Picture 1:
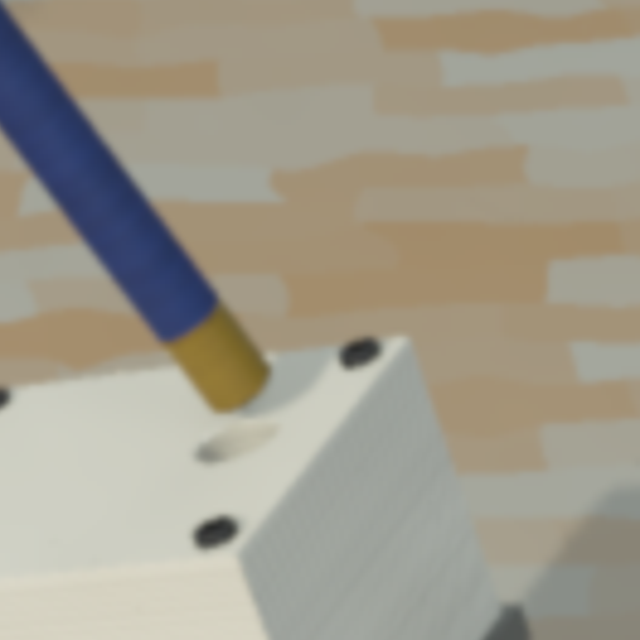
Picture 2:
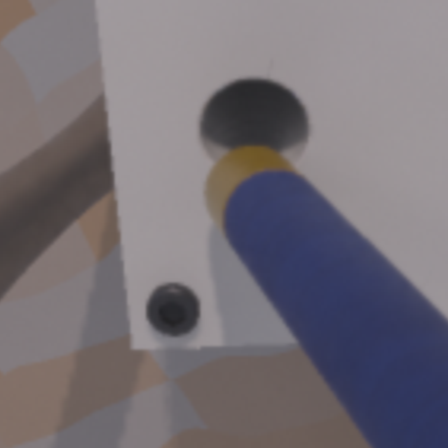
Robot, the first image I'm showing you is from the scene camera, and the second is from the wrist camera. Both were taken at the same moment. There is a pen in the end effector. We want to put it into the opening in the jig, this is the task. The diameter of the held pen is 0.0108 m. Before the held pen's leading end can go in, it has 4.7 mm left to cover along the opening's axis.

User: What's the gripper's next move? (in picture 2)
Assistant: Swing the pen's rear end 11 degrees to the left and 11 degrees further from the camera, pivoting on its leading end. Shift the pen 5.5 mm nearer to the camera. Then push it straight in.
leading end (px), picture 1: [244, 393]
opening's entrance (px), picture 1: [235, 440]
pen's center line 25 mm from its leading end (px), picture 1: [147, 262]
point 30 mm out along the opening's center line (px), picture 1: [167, 256]
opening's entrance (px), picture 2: [254, 131]
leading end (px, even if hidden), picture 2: [250, 190]
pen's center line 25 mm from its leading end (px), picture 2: [293, 242]
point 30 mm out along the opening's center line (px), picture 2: [244, 233]
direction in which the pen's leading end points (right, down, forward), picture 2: [-0.02, -0.20, 0.98]
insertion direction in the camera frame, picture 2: [0.18, -0.37, 0.91]
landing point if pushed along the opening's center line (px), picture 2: [251, 175]
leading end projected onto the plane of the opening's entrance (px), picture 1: [254, 421]
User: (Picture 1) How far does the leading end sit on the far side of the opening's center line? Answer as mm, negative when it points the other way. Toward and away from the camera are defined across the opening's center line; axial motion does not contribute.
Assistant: 4.2
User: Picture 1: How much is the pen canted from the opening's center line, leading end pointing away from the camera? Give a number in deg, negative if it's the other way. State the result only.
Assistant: 0
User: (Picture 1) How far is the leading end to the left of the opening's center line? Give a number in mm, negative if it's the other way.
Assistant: -3.6
